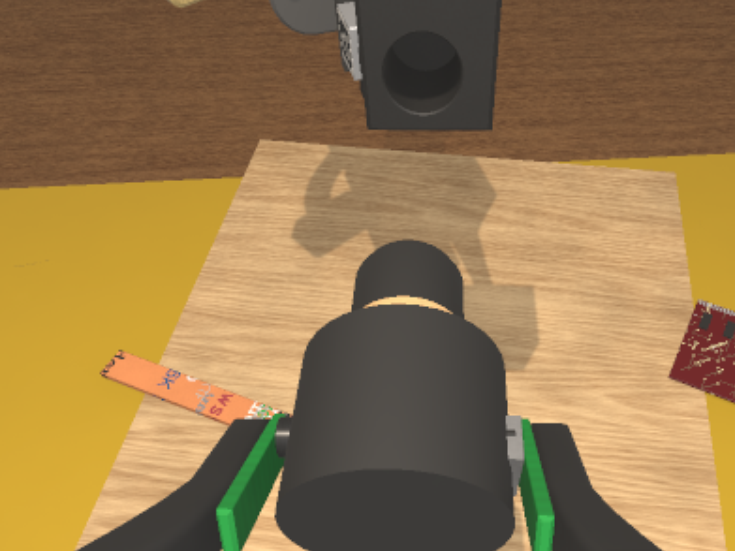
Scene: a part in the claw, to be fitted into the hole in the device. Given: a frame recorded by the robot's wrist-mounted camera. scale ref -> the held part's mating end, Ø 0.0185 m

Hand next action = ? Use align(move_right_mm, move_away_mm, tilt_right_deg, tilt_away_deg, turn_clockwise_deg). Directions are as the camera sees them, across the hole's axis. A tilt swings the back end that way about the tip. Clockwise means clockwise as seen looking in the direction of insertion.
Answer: align(-0.1, -0.1, 0, 0, 0)
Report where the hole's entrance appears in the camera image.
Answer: (422, 75)
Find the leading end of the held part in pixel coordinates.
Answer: (409, 277)
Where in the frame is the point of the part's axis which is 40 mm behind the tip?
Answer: (398, 482)
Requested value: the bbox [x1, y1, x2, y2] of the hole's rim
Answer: [383, 33, 461, 113]
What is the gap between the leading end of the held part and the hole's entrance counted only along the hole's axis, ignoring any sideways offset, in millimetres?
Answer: 70 mm
